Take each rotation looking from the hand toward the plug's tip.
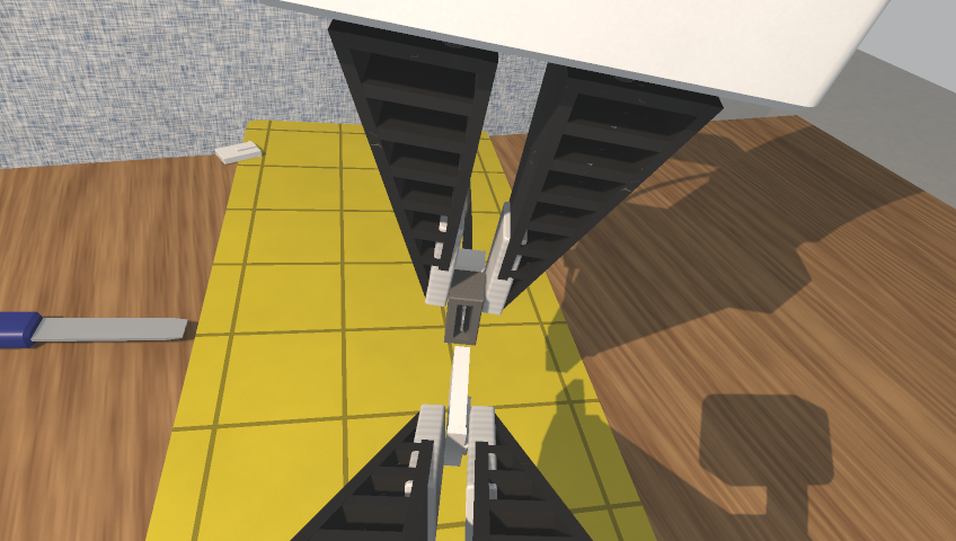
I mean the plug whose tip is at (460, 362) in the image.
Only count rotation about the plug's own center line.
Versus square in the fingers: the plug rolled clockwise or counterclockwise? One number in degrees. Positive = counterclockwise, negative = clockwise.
-5
